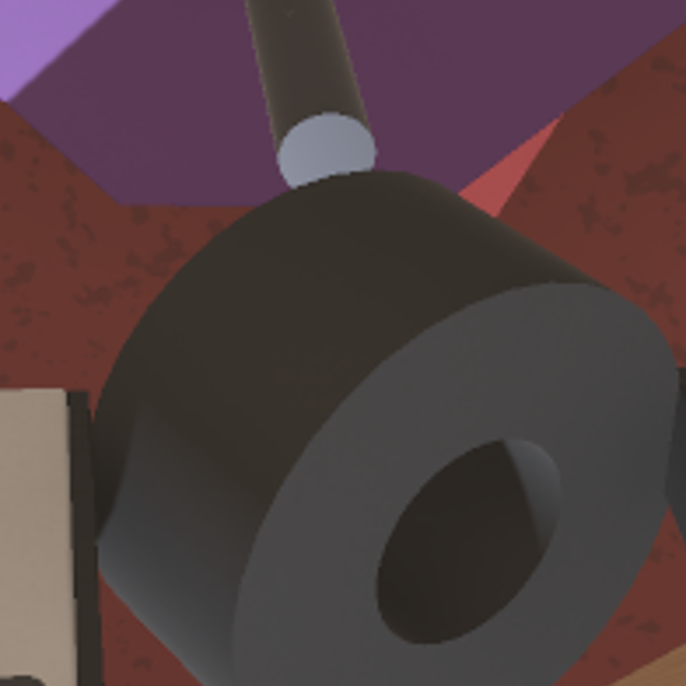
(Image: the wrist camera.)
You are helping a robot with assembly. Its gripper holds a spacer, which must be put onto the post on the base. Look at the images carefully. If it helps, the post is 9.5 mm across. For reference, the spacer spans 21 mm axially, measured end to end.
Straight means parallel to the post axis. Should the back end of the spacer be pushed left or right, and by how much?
Left, 29.1°
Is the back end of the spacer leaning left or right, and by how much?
Right, 29.1°
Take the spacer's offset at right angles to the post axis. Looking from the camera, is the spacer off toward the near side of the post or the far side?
Far side
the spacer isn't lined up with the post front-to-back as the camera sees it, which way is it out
back, away from the camera
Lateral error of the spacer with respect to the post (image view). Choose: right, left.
Left
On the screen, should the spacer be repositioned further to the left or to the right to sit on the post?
It should be repositioned further to the right.
